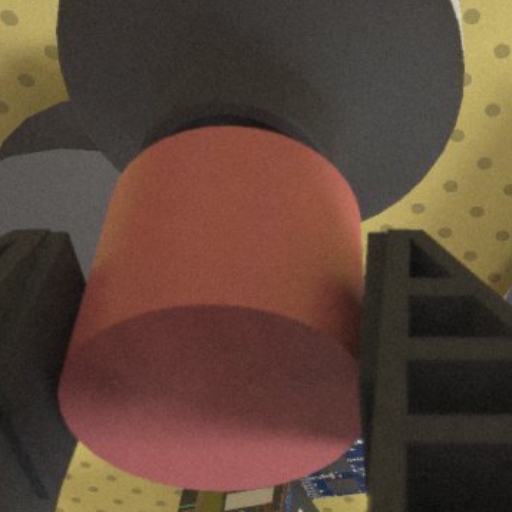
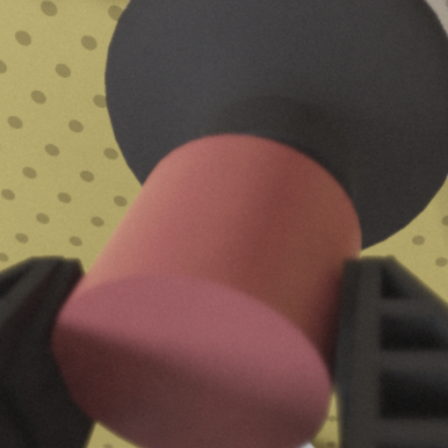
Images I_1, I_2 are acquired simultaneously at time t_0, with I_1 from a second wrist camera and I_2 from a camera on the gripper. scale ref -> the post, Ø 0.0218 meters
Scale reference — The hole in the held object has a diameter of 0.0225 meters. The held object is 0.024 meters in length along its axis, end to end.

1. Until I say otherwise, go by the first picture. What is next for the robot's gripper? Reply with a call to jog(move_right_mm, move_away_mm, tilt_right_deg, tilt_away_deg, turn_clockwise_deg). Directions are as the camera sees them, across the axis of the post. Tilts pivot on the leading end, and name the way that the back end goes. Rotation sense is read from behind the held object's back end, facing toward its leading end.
jog(-1.3, -0.6, -5, 0, 0)
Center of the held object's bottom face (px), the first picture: [238, 226]
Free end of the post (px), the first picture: [236, 182]
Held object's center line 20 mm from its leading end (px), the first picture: [223, 372]
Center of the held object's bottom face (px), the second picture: [252, 232]
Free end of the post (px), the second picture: [268, 208]
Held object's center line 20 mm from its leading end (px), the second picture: [204, 351]
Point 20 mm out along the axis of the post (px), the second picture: [245, 317]
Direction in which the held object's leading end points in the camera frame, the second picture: [0.09, -0.63, 0.77]
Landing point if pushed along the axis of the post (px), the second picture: [259, 201]
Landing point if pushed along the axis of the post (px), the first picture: [247, 189]
